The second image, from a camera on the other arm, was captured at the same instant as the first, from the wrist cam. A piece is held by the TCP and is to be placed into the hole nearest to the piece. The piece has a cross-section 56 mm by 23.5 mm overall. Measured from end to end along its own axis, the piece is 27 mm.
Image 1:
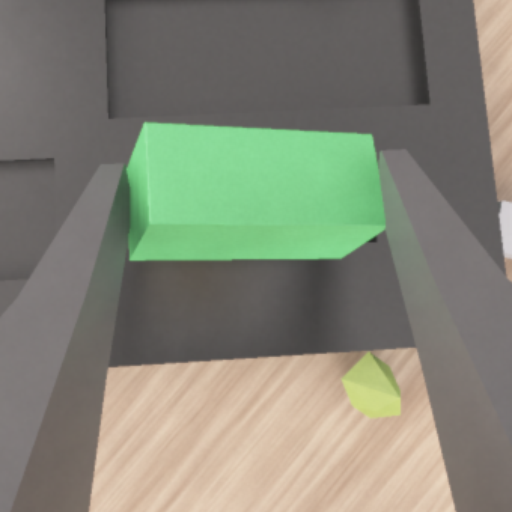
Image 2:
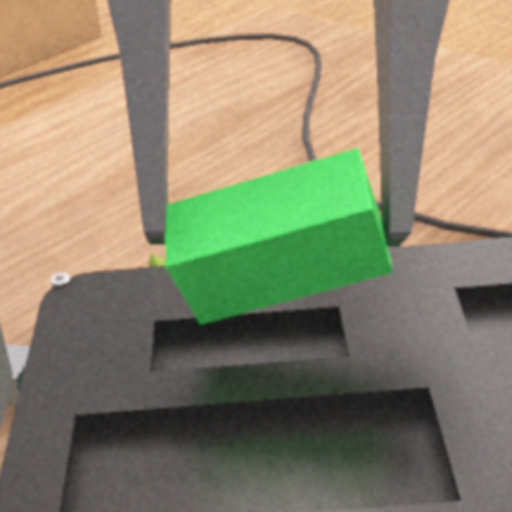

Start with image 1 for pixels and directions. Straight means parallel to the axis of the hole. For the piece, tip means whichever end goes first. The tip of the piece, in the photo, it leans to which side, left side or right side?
left
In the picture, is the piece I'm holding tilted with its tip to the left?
Yes
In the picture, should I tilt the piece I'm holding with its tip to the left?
No
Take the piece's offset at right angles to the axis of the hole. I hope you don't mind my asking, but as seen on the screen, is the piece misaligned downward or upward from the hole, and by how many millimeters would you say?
Downward, 5 mm
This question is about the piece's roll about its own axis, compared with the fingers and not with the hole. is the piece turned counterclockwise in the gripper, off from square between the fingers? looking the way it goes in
yes
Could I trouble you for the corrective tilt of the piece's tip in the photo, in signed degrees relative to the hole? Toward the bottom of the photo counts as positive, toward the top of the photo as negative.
-15.6°
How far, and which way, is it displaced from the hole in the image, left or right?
14 mm left
